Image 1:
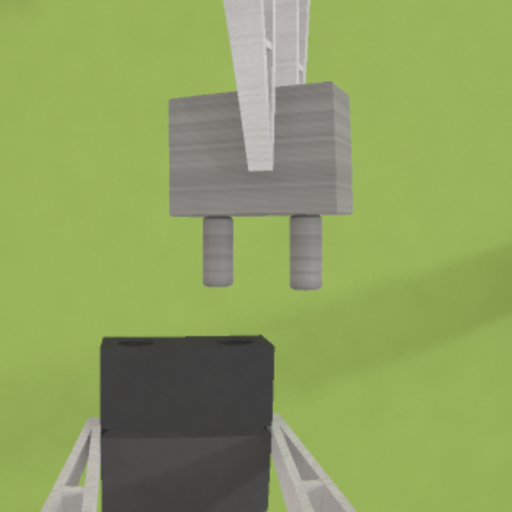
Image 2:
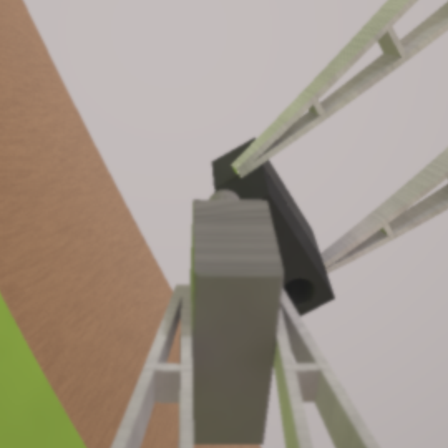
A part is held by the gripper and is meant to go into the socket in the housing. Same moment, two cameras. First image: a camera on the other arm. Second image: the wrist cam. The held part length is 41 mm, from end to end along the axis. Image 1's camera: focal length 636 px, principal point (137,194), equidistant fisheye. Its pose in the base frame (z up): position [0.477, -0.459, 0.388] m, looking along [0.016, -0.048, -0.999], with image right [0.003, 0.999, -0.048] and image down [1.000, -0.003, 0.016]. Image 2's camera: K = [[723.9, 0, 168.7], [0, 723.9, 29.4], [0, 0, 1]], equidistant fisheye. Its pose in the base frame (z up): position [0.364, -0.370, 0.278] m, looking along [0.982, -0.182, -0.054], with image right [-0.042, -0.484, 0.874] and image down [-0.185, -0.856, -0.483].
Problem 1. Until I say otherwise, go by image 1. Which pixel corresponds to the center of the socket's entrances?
(185,341)
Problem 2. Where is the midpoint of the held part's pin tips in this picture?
(260,287)
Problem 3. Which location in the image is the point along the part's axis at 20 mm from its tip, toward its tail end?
(260,192)
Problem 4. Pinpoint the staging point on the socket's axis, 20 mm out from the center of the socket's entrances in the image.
(185,241)
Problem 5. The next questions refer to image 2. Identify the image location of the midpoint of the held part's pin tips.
(221,245)
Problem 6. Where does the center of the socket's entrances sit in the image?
(278,262)
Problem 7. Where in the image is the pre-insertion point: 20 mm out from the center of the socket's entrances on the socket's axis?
(289,312)
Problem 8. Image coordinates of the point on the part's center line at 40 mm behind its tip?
(232,366)
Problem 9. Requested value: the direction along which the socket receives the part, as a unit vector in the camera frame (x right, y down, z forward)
[0.02, -0.22, 0.98]
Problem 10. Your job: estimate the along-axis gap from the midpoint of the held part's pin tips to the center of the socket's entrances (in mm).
10.1 mm
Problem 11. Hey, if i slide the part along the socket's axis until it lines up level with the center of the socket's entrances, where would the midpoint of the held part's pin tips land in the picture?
(219,223)
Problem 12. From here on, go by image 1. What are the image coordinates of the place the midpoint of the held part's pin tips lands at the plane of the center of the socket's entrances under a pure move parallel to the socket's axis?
(259,335)
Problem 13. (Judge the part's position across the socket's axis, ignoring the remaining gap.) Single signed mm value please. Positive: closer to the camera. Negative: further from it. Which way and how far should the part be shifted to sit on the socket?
8.4
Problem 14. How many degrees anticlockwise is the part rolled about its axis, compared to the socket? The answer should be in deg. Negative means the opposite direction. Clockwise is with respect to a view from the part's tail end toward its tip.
-33
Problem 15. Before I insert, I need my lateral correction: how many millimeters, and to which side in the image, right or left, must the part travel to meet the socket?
15.2 mm, left
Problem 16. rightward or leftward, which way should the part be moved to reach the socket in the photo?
leftward
